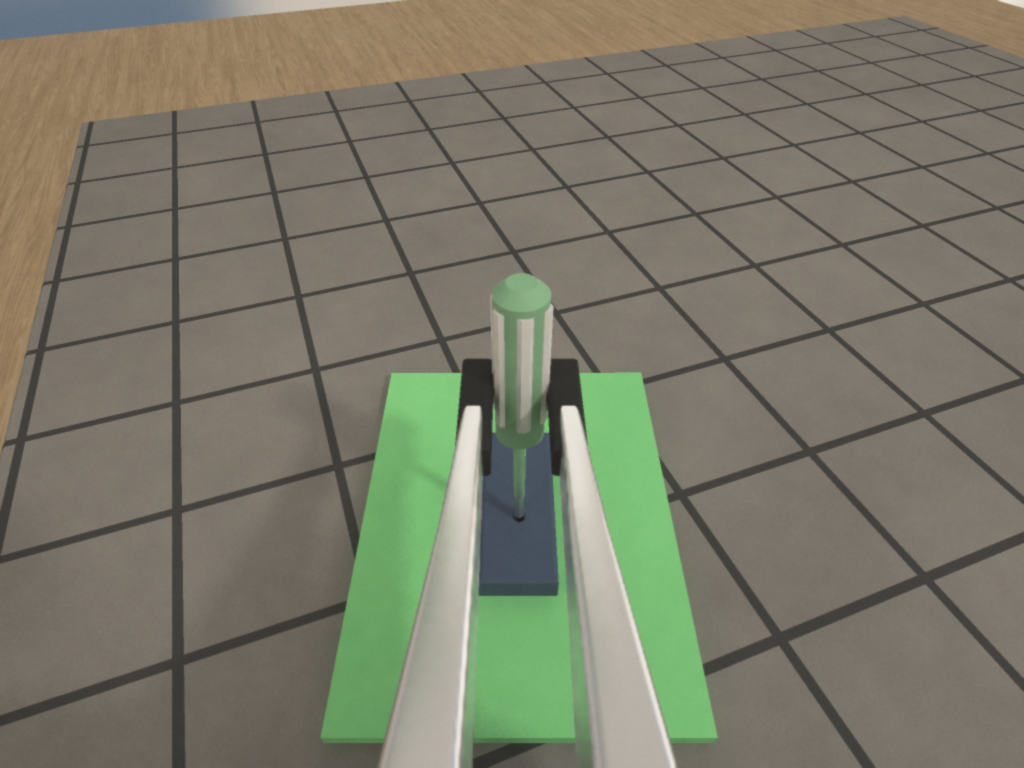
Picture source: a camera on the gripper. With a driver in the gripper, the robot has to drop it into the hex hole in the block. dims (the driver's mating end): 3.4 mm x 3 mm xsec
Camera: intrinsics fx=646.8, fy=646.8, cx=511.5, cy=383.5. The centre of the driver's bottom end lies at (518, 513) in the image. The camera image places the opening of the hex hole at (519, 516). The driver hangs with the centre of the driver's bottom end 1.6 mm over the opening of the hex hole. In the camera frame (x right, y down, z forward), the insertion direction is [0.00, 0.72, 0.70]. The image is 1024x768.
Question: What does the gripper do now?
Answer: It's lined up and straight, so push it straight in.
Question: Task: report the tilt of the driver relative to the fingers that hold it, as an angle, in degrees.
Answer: 88 degrees
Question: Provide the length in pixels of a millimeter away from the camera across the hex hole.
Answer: 2.7
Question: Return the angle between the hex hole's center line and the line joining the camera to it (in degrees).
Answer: 34 degrees
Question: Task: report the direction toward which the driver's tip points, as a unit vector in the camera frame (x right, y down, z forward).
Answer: [0.00, 0.72, 0.70]
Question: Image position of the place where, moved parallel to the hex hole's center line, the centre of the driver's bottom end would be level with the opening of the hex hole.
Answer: (518, 516)
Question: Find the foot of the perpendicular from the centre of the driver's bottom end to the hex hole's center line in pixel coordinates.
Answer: (519, 513)
